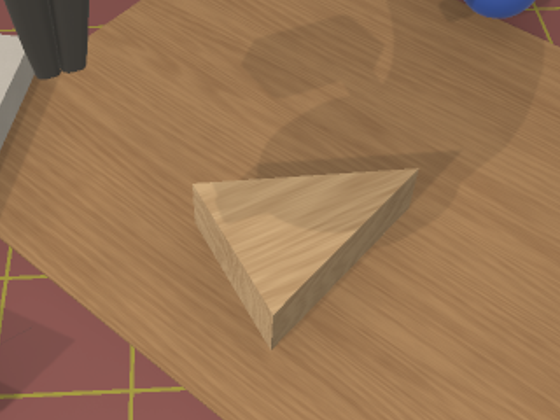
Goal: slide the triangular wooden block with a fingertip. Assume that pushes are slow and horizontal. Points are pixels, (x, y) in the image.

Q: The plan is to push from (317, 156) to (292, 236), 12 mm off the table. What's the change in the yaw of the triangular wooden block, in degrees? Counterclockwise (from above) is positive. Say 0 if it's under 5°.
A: 0
